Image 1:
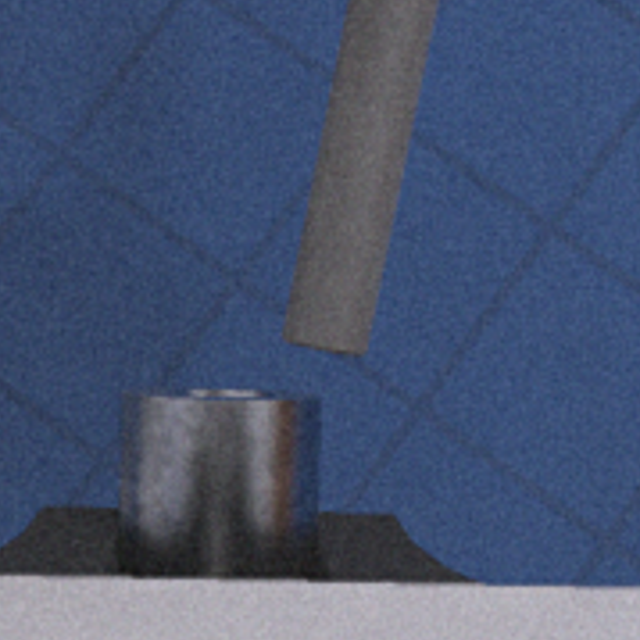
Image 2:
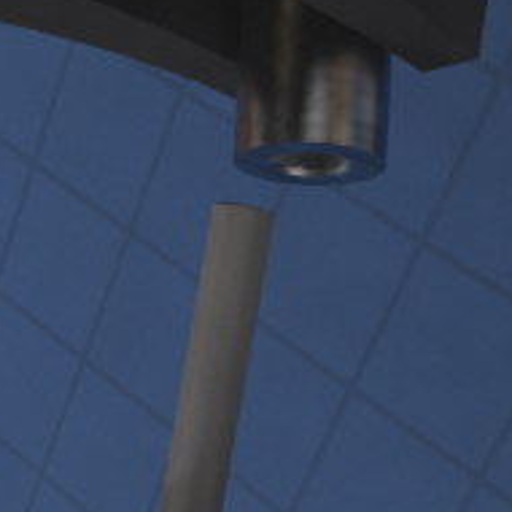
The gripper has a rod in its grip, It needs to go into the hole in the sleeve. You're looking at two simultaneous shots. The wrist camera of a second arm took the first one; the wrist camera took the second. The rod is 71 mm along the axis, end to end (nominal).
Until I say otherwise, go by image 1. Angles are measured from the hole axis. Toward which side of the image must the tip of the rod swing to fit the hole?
Right
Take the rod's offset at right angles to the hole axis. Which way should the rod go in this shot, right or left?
It should go left.
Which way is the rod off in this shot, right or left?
It's off to the right.
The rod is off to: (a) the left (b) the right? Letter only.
b
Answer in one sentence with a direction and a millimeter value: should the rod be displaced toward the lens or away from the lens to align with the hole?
It should be displaced 0.7 mm away from the lens.
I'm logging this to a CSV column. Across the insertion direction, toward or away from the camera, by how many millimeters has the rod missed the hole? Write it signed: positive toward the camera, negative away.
0.7
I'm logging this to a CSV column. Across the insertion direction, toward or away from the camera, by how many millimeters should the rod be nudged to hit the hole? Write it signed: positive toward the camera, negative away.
-0.7
